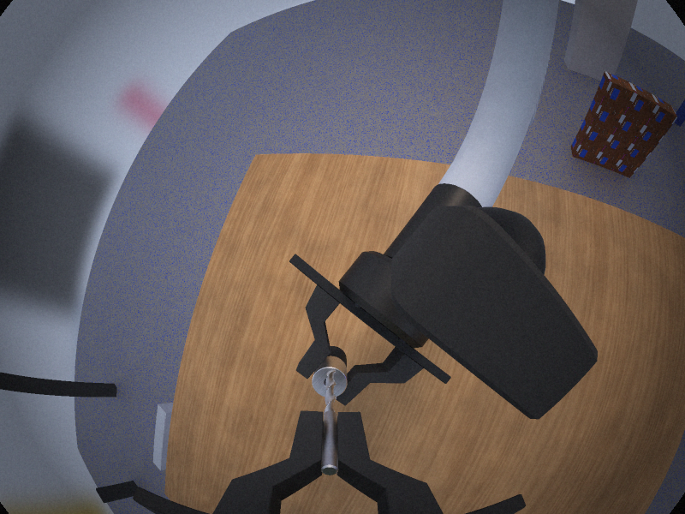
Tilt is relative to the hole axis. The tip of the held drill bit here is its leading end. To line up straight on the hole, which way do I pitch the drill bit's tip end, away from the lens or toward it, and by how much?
Away from the lens, 4.7°
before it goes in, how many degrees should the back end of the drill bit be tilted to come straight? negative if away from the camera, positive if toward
+4.7°
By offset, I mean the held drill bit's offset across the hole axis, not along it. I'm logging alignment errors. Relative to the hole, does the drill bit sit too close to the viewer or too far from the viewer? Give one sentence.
It sits too close to the viewer.
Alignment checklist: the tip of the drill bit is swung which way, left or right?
left
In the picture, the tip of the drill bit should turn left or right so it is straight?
right
